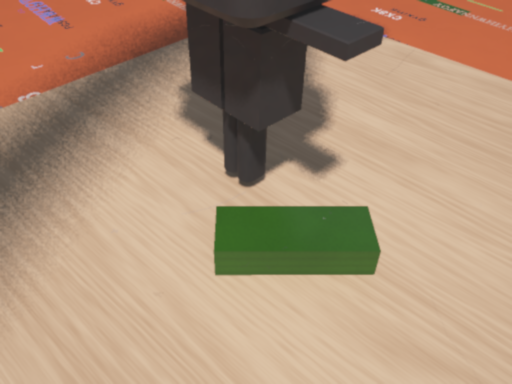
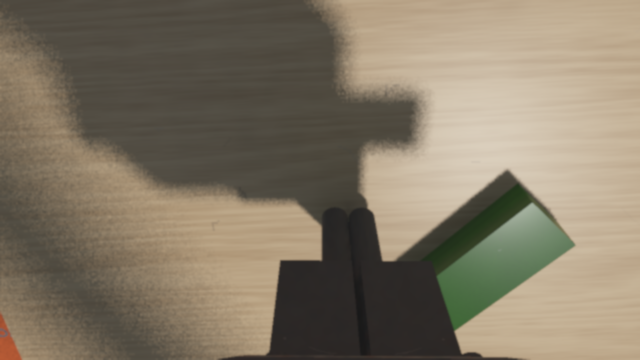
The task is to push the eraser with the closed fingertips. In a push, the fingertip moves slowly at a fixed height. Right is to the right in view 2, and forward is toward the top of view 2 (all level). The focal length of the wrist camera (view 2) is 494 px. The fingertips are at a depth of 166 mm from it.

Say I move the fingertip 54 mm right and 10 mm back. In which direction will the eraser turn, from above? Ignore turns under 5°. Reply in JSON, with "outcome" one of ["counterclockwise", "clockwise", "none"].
{"outcome": "clockwise"}

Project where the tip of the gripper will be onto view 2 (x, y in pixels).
(502, 249)

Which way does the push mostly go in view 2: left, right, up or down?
right

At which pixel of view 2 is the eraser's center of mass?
(475, 266)
